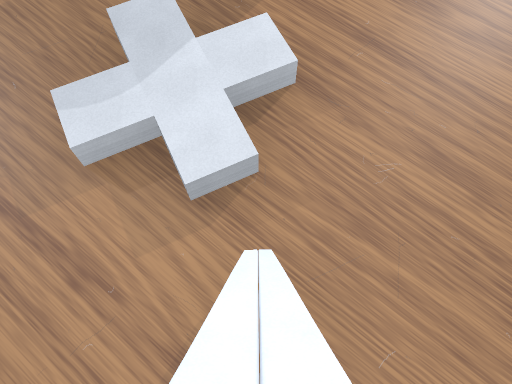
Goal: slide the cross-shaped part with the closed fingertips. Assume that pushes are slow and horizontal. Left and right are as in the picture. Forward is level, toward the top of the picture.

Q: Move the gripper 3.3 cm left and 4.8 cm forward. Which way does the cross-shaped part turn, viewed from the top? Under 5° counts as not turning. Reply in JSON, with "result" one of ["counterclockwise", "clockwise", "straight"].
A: {"result": "clockwise"}
